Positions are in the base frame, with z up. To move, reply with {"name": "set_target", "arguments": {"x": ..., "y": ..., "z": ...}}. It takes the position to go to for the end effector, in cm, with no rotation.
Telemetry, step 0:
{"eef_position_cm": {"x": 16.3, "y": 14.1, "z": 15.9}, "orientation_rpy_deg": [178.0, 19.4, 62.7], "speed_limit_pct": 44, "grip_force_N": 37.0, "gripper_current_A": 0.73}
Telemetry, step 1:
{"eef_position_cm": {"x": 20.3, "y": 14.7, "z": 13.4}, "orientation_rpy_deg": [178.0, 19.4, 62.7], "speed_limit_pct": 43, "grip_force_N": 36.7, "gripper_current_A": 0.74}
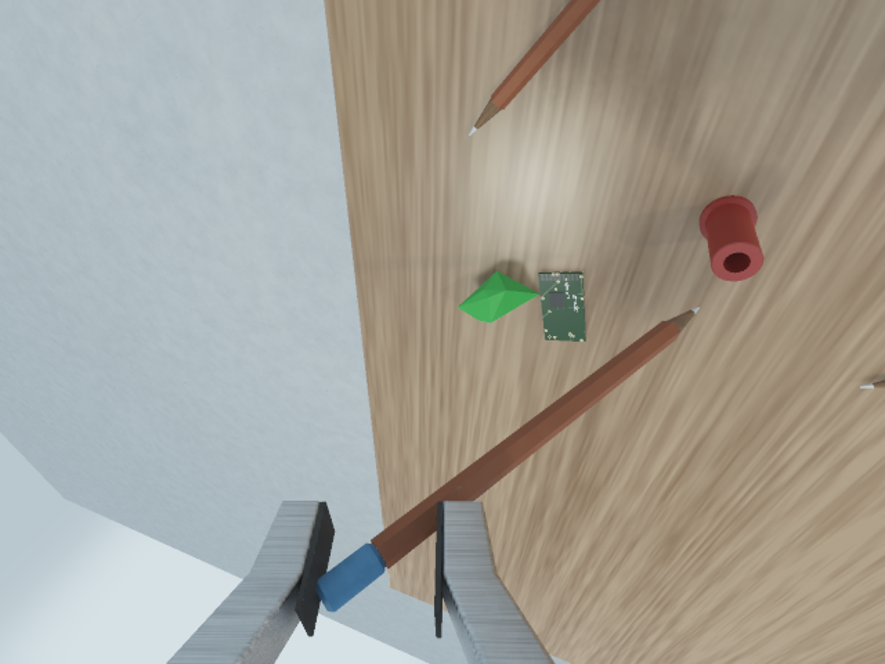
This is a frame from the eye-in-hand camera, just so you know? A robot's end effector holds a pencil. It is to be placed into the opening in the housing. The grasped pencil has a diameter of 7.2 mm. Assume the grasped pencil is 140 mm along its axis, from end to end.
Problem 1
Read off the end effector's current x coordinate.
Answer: 20.3
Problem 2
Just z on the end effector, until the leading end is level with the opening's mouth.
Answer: {"name": "set_target", "arguments": {"x": 20.3, "y": 14.7, "z": 12.0}}
